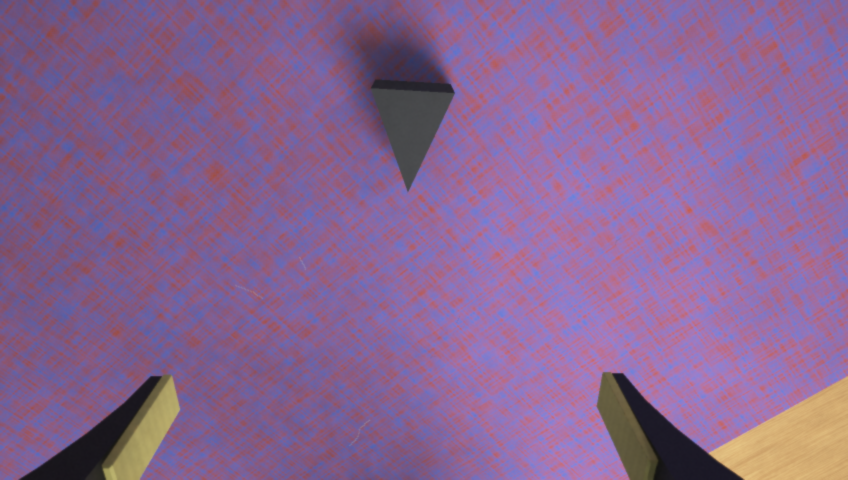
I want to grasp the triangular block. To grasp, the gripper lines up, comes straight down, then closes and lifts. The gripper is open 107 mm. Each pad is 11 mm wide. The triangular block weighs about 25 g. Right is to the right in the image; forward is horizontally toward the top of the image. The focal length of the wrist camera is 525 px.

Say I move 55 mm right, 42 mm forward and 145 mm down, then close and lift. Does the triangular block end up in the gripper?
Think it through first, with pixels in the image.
Open fingertips: [402, 113] and [627, 114]
Their height above the table: 19 mm
Way in: a finger hits the triangular block at [398, 129].
Answer: No.

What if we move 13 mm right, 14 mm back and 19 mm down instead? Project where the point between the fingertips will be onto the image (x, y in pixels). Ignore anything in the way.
[438, 383]

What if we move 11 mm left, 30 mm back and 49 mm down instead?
[366, 365]

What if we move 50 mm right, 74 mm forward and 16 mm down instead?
[604, 76]

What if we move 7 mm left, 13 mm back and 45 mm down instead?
[376, 332]

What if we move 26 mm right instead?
[491, 388]
